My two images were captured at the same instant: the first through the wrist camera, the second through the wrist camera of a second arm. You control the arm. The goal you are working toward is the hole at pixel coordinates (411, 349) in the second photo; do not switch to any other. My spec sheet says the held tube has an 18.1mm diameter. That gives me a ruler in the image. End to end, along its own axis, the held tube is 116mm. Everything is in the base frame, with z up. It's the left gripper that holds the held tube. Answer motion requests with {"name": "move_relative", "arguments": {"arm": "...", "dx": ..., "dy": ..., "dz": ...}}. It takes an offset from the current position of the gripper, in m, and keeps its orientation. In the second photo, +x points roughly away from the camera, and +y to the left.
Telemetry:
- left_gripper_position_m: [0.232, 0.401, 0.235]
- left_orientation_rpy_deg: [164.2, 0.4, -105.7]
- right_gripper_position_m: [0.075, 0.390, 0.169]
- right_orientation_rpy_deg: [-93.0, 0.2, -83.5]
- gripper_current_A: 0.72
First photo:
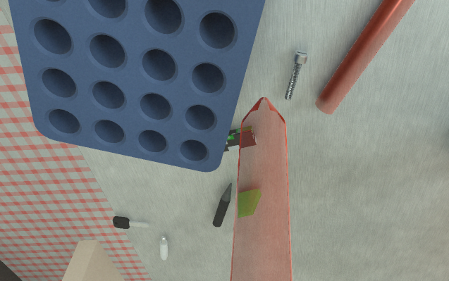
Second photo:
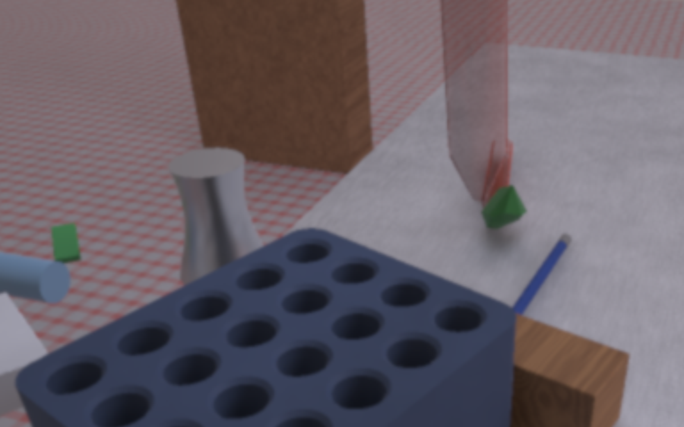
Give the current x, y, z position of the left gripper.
[0.232, 0.401, 0.235]

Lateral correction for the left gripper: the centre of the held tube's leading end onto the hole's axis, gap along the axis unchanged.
{"name": "move_relative", "arguments": {"arm": "left", "dx": 0.008, "dy": 0.025, "dz": 0.000}}
